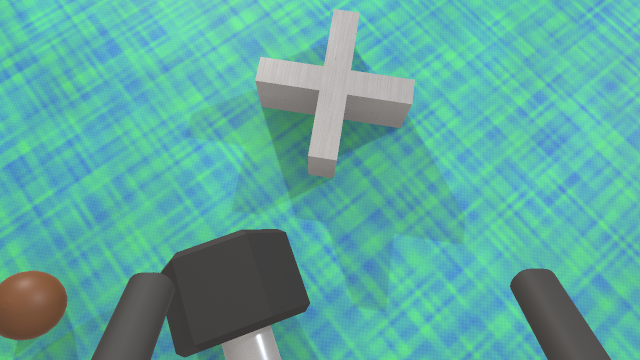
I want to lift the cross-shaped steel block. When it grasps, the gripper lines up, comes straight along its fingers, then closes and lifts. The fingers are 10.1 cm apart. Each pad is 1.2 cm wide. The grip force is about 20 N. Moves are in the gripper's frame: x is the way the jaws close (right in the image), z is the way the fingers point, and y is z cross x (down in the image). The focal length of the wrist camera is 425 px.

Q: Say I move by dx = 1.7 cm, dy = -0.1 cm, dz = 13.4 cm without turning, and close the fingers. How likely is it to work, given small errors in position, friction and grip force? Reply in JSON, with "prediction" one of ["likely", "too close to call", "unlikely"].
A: {"prediction": "too close to call"}

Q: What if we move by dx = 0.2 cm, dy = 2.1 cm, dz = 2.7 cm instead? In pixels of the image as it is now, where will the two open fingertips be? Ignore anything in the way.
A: [210, 266] and [472, 263]

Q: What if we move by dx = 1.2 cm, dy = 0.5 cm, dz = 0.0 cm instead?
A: [217, 292] and [541, 288]
